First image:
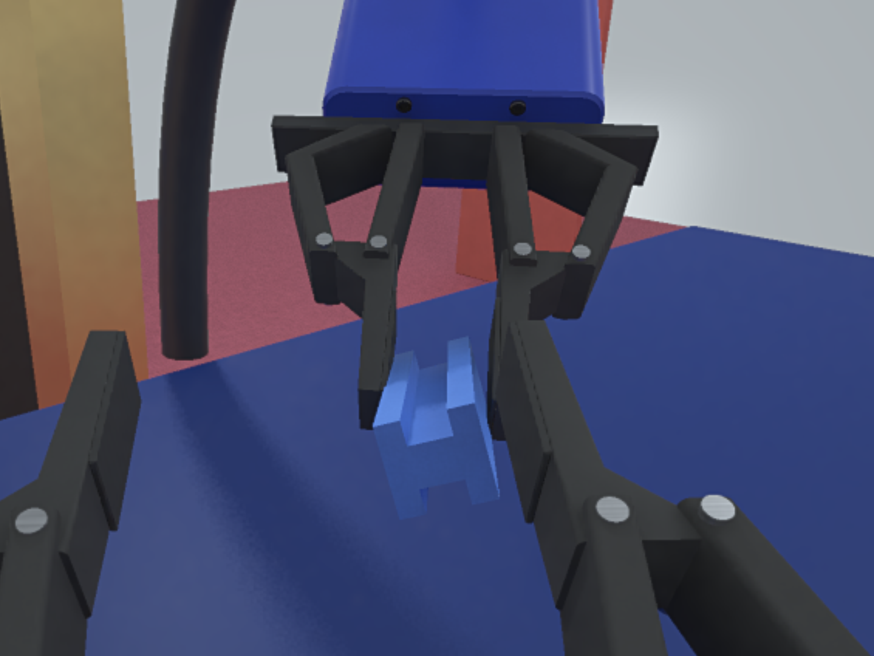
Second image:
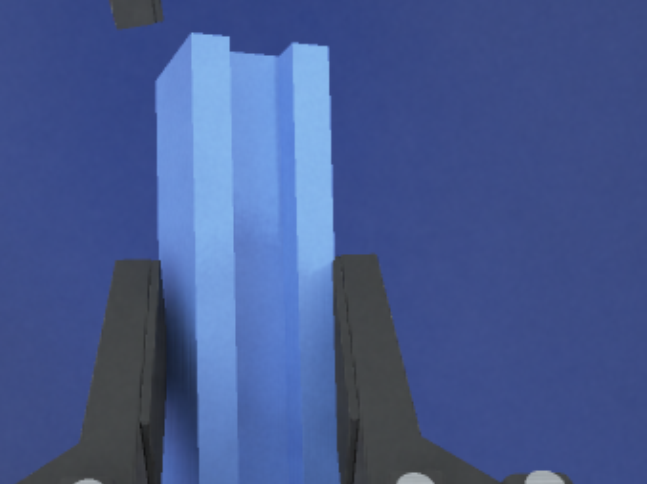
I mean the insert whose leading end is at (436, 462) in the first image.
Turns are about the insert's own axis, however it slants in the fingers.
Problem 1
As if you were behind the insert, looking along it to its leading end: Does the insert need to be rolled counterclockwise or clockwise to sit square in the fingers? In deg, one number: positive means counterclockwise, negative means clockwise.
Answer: 19
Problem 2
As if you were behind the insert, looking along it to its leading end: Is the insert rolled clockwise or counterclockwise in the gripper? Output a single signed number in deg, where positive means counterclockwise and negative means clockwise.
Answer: -19
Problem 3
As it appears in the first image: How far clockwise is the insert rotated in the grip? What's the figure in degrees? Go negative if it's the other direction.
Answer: -19
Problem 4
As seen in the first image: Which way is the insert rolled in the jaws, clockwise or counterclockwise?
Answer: counterclockwise
